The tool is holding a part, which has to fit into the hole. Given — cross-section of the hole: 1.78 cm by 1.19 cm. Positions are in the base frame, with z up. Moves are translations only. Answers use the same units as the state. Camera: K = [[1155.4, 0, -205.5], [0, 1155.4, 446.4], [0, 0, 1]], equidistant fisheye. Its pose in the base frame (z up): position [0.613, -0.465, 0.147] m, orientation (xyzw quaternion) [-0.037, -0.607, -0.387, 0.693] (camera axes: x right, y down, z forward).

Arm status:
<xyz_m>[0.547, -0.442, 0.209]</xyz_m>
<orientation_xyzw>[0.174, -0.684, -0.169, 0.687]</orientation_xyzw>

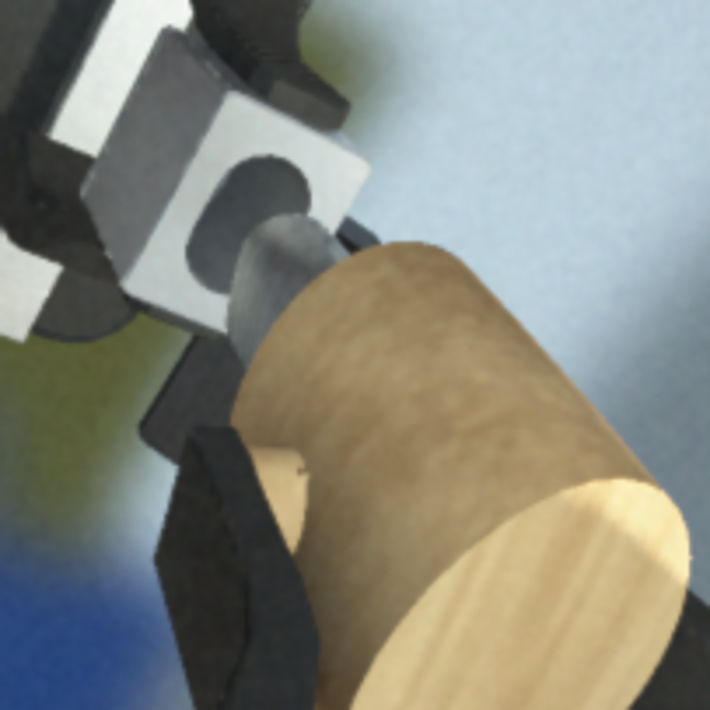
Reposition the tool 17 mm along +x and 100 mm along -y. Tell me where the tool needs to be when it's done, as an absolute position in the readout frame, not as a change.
[0.564, -0.542, 0.209]
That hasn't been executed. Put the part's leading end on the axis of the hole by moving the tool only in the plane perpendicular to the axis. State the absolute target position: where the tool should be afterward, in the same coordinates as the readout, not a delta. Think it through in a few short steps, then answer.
Now at [0.547, -0.442, 0.209]
Move by [0.000, 0.000, 0.002]
x: 0.547 + 0.000 = 0.547
y: -0.442 + 0.000 = -0.442
z: 0.209 + 0.002 = 0.211
So: [0.547, -0.442, 0.211]
